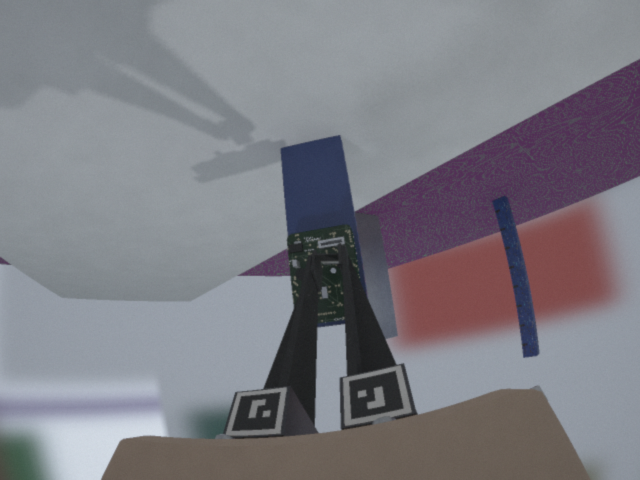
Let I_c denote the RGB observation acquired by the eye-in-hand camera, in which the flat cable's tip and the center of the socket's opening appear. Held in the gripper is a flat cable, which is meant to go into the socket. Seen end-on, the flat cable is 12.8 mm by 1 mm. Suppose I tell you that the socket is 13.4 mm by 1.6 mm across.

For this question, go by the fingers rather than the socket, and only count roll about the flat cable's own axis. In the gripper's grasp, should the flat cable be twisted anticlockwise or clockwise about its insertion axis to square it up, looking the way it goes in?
Anticlockwise
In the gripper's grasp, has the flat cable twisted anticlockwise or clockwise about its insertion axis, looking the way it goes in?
Clockwise
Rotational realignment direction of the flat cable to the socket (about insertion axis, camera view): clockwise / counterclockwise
counterclockwise
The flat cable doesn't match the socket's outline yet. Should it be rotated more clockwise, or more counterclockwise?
It should be rotated more counterclockwise.
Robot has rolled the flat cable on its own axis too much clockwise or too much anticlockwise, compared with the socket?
clockwise
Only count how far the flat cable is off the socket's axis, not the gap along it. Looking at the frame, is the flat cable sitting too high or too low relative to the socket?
Too low
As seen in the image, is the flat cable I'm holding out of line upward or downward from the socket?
downward
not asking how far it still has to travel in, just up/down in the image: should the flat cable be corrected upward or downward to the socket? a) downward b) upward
b
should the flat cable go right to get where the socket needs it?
no
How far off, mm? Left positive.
-2.2 mm
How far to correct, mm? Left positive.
2.2 mm
